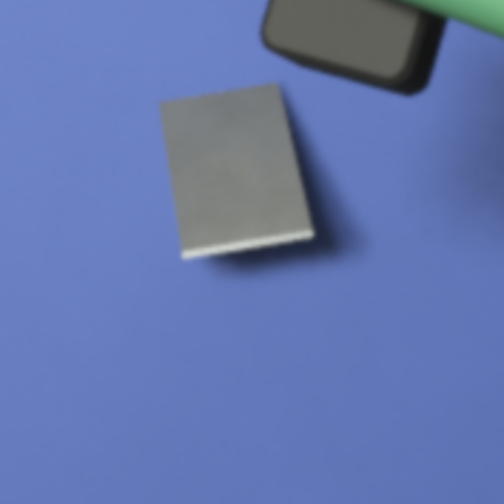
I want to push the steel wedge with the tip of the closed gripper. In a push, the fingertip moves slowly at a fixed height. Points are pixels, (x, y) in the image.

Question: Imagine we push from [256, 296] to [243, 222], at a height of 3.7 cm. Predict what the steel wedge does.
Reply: It slides along with almost no turn.
